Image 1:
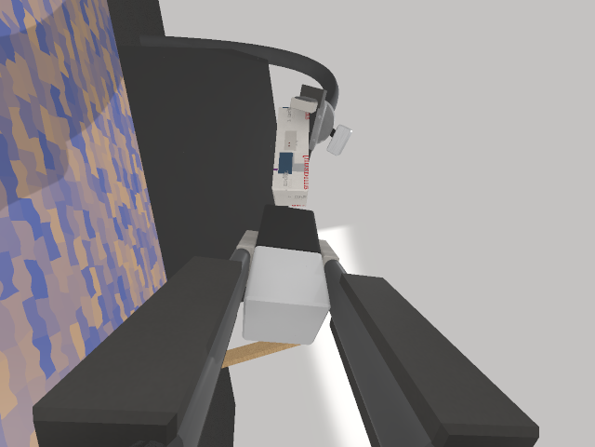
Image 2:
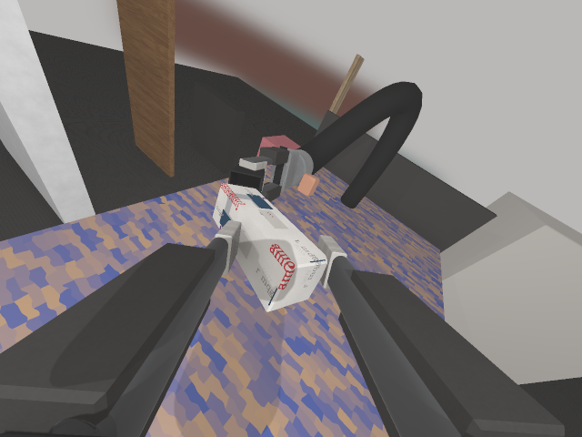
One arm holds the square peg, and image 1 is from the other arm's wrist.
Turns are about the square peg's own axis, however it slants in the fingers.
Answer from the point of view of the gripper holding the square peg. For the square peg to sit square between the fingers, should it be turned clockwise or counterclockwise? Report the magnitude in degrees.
13 degrees counterclockwise
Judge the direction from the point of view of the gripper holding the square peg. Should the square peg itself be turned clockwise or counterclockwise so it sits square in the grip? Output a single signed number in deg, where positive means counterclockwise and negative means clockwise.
13
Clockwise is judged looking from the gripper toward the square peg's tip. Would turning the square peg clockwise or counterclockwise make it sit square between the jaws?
Counterclockwise
